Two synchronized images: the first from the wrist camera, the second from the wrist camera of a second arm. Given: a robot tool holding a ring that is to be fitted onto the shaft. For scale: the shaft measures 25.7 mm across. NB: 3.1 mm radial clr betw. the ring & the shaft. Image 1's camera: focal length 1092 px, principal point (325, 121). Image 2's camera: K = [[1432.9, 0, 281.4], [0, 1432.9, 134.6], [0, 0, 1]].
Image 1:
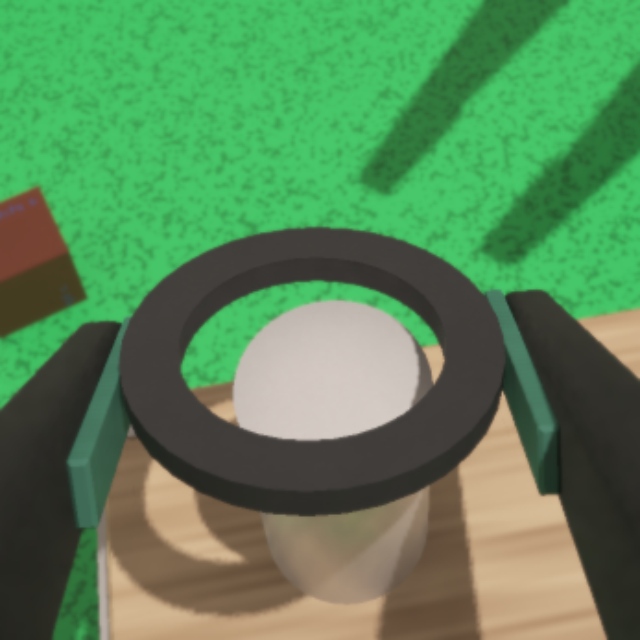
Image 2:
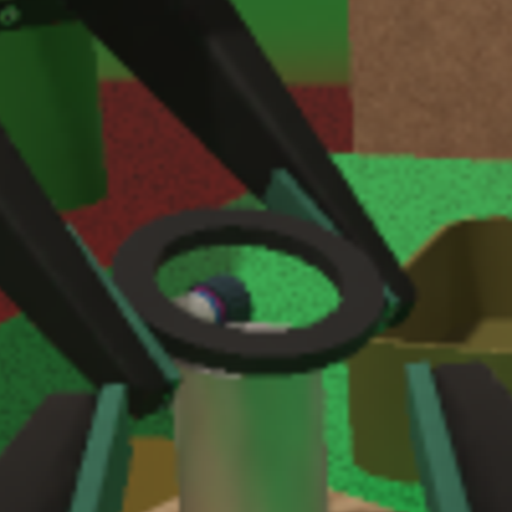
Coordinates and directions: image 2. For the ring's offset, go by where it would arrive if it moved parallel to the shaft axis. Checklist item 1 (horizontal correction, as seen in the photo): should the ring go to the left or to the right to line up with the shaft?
Left
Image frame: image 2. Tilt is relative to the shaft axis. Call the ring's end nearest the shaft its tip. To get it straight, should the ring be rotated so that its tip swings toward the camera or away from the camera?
Toward the camera
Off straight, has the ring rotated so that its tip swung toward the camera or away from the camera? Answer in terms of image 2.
Away from the camera
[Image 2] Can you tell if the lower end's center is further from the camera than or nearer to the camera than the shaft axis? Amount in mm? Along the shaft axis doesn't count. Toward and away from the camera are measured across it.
further, 2.4 mm
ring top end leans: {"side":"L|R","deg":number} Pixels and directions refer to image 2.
{"side":"R","deg":9}
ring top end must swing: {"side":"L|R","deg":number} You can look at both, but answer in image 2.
{"side":"L","deg":9}
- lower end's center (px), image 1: (313, 364)
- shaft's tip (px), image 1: (332, 386)
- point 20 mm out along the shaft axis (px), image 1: (324, 302)
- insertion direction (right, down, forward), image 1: [0.05, 0.66, 0.75]
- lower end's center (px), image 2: (246, 295)
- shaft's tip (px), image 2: (245, 348)
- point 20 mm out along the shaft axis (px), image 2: (238, 233)
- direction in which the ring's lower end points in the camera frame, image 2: [-0.12, 0.89, 0.44]
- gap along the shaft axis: 8.5 mm
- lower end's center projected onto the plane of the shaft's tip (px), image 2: (249, 343)
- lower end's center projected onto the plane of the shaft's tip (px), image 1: (317, 397)
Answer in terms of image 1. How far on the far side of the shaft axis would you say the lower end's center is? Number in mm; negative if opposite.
-1.3
